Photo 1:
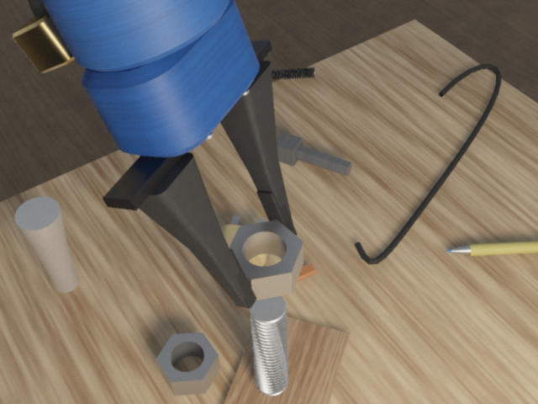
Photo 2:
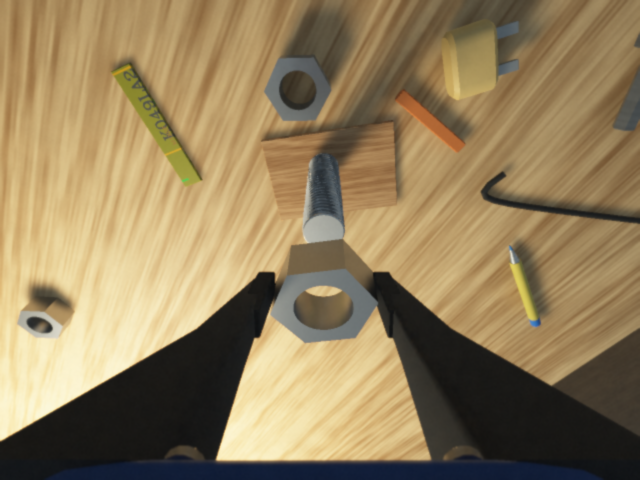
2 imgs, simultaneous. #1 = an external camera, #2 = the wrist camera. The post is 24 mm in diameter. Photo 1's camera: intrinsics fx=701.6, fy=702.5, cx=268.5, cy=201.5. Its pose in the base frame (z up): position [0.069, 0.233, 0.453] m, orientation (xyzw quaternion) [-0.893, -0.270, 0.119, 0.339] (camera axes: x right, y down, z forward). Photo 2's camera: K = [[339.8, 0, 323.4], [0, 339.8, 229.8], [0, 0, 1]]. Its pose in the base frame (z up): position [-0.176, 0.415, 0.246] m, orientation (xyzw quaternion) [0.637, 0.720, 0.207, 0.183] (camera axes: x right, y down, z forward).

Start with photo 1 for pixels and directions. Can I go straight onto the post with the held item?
Yes. It's lined up and straight, so slide it straight on.
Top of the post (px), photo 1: (267, 306)
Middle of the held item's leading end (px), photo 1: (265, 270)
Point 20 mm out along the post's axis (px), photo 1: (266, 287)
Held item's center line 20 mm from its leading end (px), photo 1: (264, 249)
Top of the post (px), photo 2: (323, 232)
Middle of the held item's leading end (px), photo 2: (323, 276)
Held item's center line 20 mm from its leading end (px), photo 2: (323, 308)
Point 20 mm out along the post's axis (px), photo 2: (323, 254)
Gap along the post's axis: 37 mm
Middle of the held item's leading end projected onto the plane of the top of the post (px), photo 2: (323, 232)
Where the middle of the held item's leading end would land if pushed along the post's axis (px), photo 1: (267, 306)
